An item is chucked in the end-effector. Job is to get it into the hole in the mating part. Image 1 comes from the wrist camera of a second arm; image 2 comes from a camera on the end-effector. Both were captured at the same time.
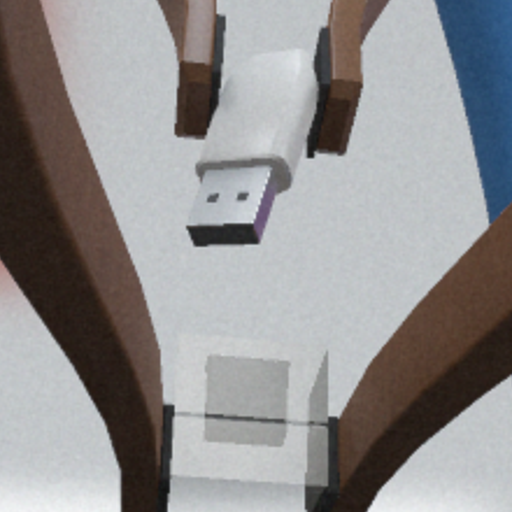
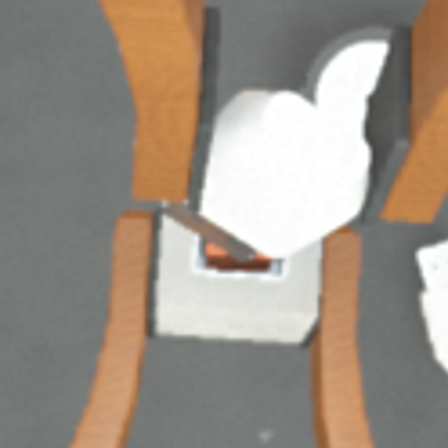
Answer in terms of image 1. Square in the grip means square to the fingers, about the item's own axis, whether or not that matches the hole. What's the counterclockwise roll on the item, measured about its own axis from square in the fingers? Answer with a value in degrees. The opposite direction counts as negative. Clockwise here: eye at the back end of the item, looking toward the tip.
-24
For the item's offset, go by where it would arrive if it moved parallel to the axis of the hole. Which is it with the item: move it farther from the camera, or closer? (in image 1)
Move it farther from the camera, 2.1 mm.
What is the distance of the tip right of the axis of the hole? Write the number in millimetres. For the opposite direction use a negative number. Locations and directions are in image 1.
-4.8
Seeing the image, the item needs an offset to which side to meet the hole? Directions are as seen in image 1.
The right
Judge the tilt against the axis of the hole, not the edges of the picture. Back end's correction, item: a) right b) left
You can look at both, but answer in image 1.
b
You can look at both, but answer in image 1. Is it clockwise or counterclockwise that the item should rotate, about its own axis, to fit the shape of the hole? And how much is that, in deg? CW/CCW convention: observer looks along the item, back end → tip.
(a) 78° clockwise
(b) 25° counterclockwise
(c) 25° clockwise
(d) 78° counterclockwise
b
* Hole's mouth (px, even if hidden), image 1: (247, 368)
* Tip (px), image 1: (222, 236)
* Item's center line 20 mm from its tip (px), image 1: (254, 141)
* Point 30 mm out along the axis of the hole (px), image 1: (252, 210)
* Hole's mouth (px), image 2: (240, 256)
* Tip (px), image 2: (210, 223)
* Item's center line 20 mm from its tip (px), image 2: (261, 183)
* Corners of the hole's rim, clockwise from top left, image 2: (197, 235), (285, 242), (283, 276), (195, 270)
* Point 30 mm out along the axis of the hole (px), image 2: (255, 197)
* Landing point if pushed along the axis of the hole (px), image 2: (204, 265)
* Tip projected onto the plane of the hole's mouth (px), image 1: (216, 359)
